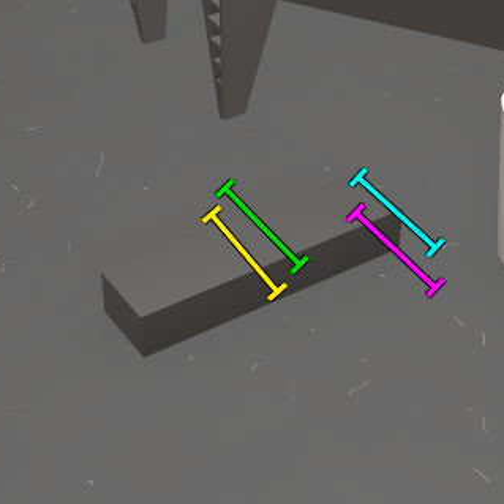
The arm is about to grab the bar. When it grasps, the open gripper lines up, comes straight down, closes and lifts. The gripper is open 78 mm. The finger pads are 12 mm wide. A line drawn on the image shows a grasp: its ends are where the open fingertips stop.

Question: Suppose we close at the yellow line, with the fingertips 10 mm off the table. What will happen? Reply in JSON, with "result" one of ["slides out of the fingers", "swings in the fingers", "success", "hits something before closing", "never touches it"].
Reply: {"result": "success"}
